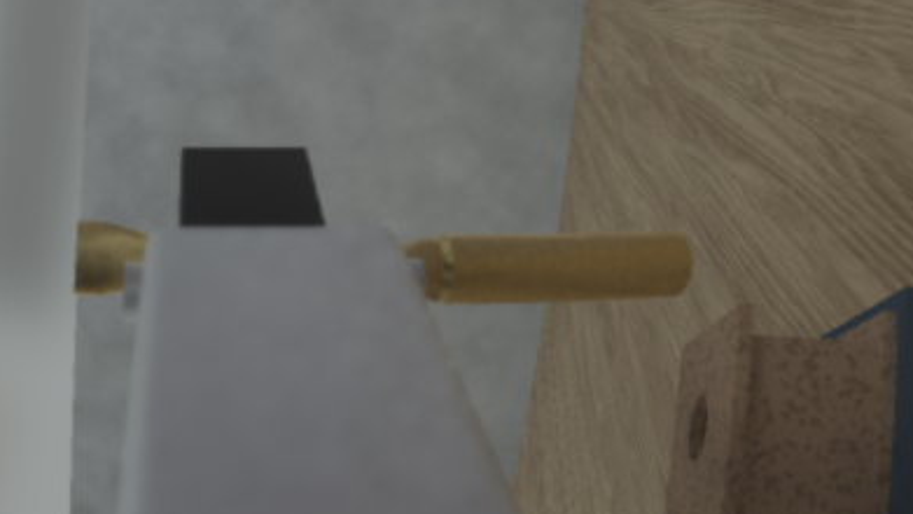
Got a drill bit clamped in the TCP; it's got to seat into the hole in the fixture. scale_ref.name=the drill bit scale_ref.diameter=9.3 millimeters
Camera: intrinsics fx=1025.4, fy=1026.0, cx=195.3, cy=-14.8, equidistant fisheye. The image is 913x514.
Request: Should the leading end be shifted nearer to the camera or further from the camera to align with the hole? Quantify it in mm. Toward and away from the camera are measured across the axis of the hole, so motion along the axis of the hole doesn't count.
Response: nearer, 1.9 mm

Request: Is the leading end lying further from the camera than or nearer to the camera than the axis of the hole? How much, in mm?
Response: further, 1.9 mm

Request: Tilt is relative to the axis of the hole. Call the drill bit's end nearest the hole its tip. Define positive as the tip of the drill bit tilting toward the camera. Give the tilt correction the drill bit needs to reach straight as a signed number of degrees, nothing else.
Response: 20

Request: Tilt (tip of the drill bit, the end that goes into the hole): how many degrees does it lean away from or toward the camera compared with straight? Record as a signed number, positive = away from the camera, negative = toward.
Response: 20°

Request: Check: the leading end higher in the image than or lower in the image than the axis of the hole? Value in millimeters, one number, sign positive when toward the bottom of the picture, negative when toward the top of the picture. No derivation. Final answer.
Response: -22.8

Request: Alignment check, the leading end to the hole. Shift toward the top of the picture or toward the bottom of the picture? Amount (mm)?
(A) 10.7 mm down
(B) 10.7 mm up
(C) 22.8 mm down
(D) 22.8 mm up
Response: C

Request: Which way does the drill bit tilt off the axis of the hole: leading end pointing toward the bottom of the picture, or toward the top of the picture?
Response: up

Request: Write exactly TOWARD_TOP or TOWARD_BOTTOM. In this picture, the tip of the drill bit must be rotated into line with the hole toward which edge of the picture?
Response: TOWARD_BOTTOM

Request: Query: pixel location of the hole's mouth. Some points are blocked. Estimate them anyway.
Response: (697, 428)

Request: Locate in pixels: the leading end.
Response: (679, 264)

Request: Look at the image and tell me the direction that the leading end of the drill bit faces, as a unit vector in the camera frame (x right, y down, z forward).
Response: [0.99, 0.07, 0.09]

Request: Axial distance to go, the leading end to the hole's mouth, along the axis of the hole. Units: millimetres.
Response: 5.3 mm

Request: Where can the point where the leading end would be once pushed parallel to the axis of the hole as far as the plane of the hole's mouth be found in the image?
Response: (714, 266)
